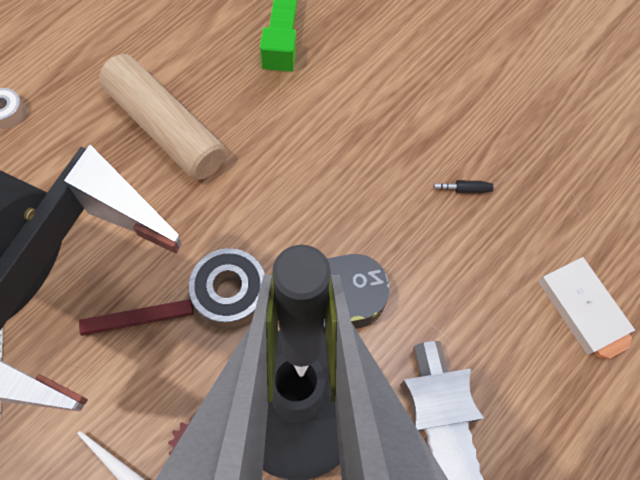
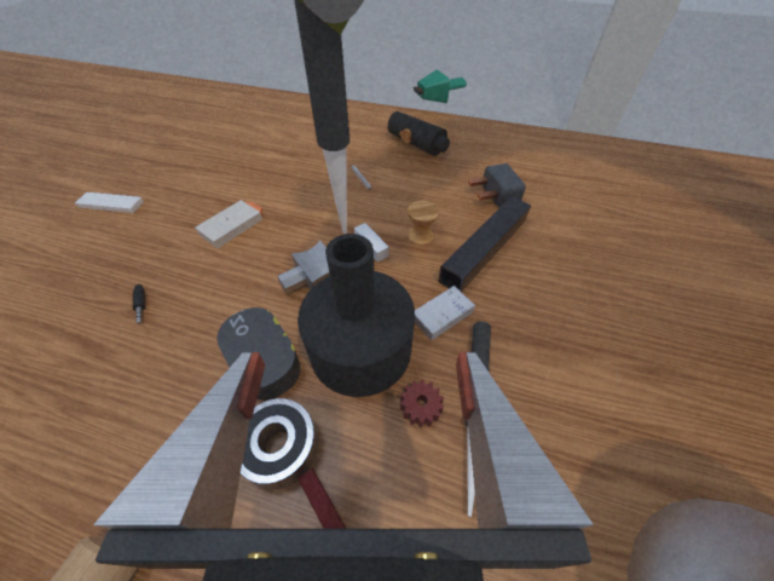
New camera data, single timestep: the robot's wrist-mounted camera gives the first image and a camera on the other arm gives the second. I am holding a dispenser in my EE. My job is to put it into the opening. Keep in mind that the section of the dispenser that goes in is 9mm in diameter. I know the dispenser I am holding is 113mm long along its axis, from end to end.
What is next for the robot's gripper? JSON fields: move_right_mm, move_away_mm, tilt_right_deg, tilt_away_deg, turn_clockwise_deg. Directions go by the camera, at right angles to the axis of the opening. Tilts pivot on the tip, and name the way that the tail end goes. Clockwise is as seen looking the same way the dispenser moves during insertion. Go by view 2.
{"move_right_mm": 1.1, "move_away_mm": -1.9, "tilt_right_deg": 0, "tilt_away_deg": 0, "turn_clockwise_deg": 0}
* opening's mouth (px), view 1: (295, 379)
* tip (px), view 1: (301, 373)
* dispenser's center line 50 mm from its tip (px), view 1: (301, 342)
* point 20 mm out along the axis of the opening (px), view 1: (295, 370)
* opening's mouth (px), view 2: (349, 249)
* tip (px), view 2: (344, 232)
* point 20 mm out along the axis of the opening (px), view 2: (345, 217)
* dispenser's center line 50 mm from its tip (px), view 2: (331, 125)
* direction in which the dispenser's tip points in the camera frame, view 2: [0.00, 0.64, 0.77]
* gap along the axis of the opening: 9.6 mm
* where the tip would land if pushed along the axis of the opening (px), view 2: (346, 247)
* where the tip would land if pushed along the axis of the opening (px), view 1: (301, 378)

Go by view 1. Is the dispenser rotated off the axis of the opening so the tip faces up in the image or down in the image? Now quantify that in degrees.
0 degrees
